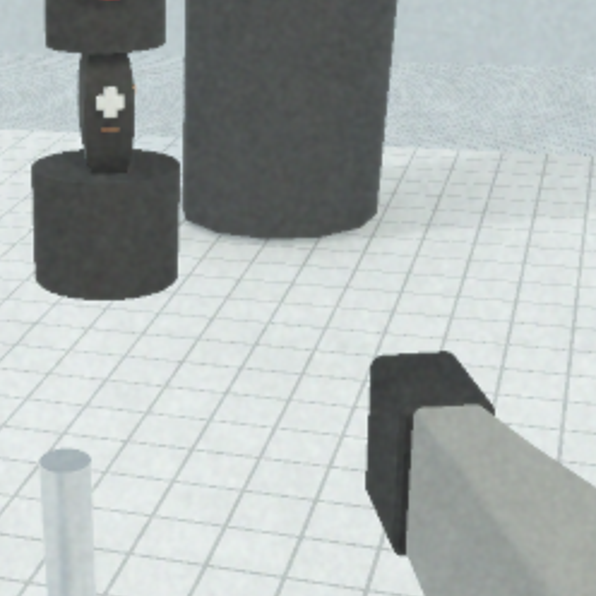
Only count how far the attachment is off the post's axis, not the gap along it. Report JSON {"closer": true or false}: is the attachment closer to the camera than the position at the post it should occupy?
{"closer": true}
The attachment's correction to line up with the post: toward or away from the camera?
Away
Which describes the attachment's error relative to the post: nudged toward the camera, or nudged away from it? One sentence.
It's nudged toward the camera.
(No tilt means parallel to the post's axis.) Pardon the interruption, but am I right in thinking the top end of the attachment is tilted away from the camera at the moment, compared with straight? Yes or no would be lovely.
Yes
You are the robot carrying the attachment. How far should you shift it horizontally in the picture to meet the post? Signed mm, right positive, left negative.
-5 mm
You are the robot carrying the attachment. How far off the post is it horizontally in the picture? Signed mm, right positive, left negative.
+5 mm
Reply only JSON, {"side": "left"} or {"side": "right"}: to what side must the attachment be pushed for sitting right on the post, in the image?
{"side": "left"}
